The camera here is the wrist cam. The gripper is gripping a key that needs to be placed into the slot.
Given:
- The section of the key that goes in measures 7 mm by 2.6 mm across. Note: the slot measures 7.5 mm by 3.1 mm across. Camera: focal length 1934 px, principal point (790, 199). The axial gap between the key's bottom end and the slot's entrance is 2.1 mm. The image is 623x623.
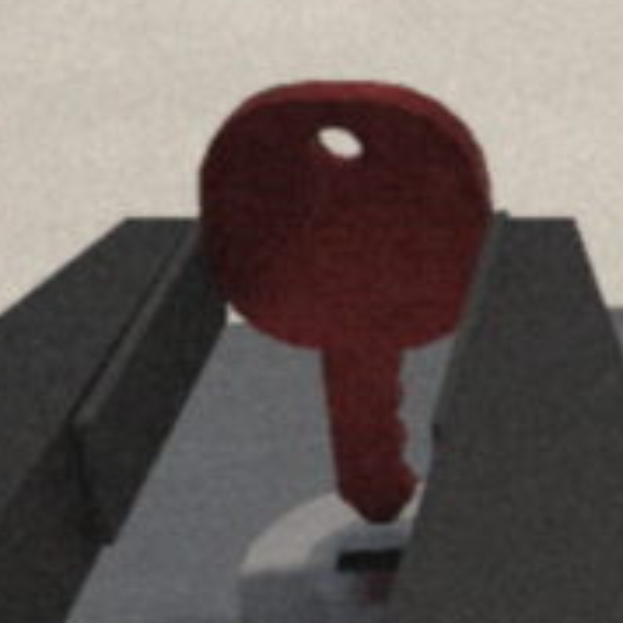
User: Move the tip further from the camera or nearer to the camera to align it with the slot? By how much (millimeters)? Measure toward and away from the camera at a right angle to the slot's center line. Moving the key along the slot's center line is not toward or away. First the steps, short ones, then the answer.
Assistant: Tip at (383, 515), slot at (379, 560)
Gap along the axis ≈ 2.1 mm
Pushed straight in, it lands at (385, 534)
Its miss has a component of 24.7 px further from the camera
Scale that way ≈ 6.69 px/mm
Offset = 24.7 / 6.69 = 3.7 mm
Answer: Nearer, 3.7 mm
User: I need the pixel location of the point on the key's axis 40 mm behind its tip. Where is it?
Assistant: (336, 106)
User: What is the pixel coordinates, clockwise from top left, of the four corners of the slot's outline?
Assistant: (338, 551), (423, 546), (420, 568), (334, 573)
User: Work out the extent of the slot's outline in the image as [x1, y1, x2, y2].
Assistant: [334, 546, 423, 573]
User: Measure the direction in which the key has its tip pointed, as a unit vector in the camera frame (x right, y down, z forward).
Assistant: [0.00, 0.89, 0.45]
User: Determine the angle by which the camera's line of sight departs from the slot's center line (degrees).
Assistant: 54°
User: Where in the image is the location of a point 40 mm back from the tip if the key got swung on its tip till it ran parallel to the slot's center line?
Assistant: (336, 106)
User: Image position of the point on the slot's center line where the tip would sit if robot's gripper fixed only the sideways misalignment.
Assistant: (377, 540)
